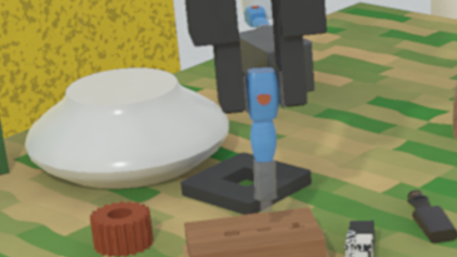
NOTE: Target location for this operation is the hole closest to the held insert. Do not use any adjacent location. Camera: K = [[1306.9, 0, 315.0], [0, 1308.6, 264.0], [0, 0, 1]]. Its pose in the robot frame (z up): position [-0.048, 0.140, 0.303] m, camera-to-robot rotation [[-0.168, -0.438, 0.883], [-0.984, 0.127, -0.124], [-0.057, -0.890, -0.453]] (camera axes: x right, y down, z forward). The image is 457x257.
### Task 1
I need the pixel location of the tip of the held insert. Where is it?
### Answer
(266, 210)
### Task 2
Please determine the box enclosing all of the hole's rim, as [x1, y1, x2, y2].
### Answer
[257, 227, 270, 231]
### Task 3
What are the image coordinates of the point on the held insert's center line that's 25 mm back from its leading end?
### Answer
(264, 163)
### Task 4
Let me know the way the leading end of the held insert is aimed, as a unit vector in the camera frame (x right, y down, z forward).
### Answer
[0.03, 0.93, 0.36]
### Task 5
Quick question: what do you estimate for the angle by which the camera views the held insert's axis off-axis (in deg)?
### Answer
71
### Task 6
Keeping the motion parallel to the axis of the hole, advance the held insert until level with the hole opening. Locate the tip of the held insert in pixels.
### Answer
(268, 231)
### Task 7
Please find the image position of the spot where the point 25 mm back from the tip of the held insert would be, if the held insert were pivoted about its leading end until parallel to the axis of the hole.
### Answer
(262, 163)
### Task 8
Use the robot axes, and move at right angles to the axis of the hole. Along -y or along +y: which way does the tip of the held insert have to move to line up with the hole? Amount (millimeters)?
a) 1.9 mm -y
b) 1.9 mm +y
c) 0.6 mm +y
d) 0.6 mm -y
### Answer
b
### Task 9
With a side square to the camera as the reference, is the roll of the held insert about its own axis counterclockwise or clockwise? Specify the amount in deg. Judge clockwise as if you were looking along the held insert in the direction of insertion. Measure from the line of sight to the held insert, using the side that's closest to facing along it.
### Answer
Unclear from this view: probably between 31 degrees clockwise and 17 degrees counterclockwise. A closer look or another angle would help.
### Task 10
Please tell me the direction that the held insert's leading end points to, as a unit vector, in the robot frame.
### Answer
[-0.10, 0.05, -0.99]
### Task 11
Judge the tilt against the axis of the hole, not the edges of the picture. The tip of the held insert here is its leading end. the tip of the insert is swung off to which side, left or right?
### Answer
left
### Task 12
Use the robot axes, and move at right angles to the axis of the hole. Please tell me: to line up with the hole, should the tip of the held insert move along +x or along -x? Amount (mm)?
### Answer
3.6 mm +x
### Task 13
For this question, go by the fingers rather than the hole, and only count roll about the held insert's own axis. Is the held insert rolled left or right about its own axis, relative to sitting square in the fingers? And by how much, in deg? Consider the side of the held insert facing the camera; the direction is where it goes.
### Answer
Can't tell exactly from this view: somewhere between 41 degrees left and 7 degrees right. I'd look again from closer, or from another side.
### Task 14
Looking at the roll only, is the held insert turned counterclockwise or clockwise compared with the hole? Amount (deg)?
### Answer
Hard to tell from this view: somewhere between 15 degrees clockwise and 33 degrees counterclockwise. A closer look or another angle would help.
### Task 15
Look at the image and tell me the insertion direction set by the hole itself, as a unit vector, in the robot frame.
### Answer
[-0.10, 0.00, -0.99]
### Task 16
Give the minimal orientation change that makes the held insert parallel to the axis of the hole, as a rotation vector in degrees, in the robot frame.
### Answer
[-3, 0, 0]
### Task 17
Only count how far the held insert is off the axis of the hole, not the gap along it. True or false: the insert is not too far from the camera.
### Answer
True
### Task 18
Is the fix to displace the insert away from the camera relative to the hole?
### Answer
Yes
